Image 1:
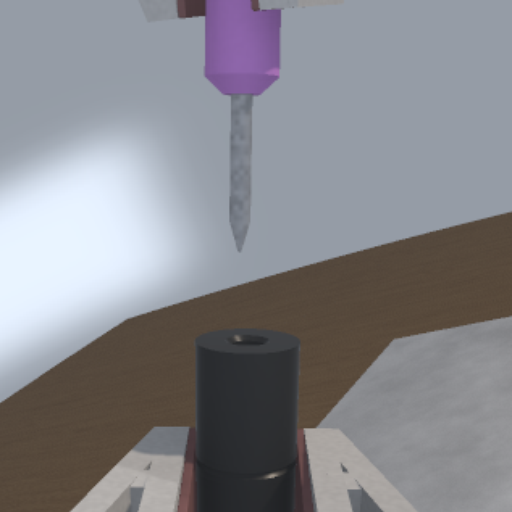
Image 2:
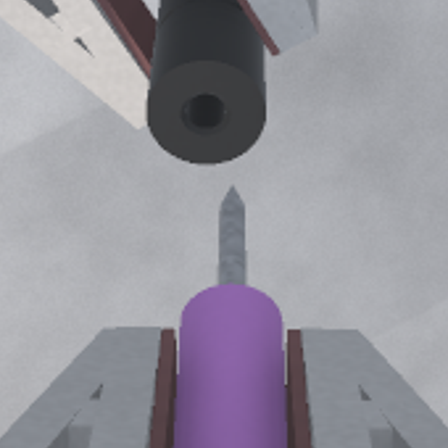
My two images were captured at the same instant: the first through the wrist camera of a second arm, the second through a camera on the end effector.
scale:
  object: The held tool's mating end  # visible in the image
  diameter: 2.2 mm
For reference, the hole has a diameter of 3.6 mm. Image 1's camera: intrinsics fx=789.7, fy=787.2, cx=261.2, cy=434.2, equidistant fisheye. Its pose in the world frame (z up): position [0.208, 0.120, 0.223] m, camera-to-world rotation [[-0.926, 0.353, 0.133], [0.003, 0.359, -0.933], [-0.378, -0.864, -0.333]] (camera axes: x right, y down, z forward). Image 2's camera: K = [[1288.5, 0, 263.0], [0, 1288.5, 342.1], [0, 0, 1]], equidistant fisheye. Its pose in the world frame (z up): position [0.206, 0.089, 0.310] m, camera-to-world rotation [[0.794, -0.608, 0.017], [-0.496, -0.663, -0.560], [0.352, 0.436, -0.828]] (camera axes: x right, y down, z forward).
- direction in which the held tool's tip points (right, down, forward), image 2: [-0.01, -0.64, 0.76]
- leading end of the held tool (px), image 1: (239, 252)
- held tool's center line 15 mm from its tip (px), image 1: (241, 108)
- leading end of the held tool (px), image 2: (232, 187)
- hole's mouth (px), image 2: (206, 113)
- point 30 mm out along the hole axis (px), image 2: (196, 326)
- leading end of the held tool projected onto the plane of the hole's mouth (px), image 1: (238, 333)
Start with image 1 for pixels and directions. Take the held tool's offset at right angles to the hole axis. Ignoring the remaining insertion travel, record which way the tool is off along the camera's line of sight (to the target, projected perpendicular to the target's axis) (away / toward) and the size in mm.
Away, 3.1 mm
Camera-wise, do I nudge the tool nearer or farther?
nearer
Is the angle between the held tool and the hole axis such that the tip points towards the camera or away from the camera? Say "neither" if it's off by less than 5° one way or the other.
neither
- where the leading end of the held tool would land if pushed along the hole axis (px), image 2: (233, 134)
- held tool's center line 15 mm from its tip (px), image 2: (231, 296)
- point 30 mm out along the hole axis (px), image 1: (252, 45)
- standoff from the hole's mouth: 8.7 mm
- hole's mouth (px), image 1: (247, 340)
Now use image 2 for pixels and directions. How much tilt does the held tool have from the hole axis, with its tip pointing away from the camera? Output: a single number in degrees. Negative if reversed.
0
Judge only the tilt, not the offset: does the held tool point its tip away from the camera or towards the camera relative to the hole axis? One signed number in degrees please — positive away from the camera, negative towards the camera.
0
